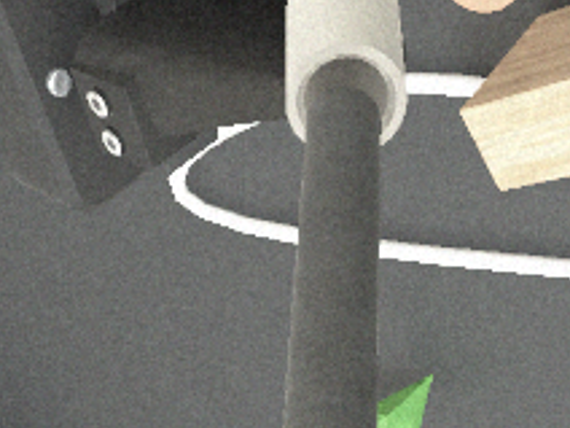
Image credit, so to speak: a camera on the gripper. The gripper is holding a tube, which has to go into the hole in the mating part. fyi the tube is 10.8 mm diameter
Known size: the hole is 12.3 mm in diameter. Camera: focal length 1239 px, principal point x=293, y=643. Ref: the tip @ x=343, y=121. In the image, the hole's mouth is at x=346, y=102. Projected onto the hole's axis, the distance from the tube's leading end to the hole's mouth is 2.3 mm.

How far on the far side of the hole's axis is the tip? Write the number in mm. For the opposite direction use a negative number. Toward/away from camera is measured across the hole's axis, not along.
1.6
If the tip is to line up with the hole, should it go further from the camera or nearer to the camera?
Nearer
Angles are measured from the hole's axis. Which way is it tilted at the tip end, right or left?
right
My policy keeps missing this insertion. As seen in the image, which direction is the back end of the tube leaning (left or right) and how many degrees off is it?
Left, 3 degrees
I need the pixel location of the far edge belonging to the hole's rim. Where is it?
x=347, y=141
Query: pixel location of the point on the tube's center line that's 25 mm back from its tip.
x=339, y=226
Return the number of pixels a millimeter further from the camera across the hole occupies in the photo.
6.5
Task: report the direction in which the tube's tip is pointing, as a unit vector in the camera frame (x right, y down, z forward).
[0.05, -0.80, 0.59]
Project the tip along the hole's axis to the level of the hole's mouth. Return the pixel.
x=343, y=113
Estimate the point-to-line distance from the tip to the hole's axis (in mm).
1.7
